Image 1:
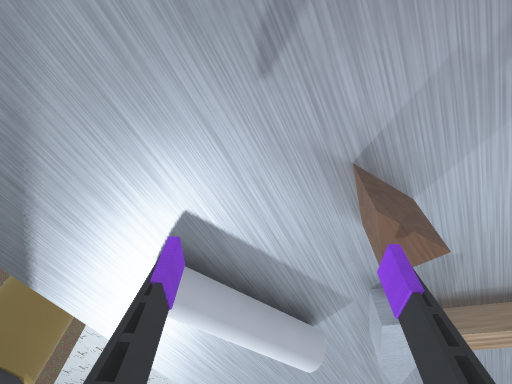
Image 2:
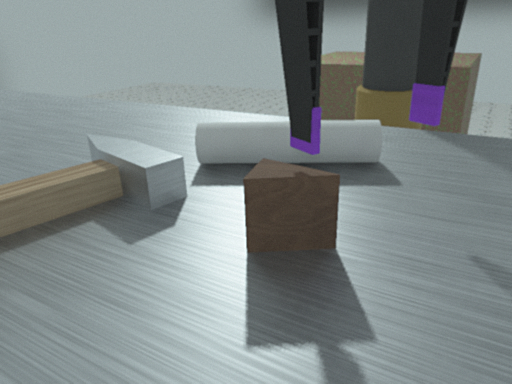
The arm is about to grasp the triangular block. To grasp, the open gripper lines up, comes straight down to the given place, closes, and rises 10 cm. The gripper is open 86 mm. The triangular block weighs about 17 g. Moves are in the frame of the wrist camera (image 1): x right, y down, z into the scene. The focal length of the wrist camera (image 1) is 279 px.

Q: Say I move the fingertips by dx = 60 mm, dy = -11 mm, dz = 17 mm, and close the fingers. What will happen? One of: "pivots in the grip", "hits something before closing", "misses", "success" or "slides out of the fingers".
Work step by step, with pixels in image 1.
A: Open fingertips: (313, 221) and (490, 227)
Their height above the table: 28 mm
Way in: clear.
The fingers overlap it by 13 mm from their tips.
Width at the pads: 36 mm
Once gripped, the pads press on it head-on.
Weight: about 17 g
Center of mass: (388, 220), 4 mm horizontally from the middle of where it's gripped
The pads can hold that.
Answer: success

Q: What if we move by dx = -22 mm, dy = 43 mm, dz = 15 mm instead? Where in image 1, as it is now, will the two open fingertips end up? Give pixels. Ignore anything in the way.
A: (144, 333) and (321, 340)

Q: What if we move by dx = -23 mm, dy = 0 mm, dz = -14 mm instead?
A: (112, 259) and (337, 267)
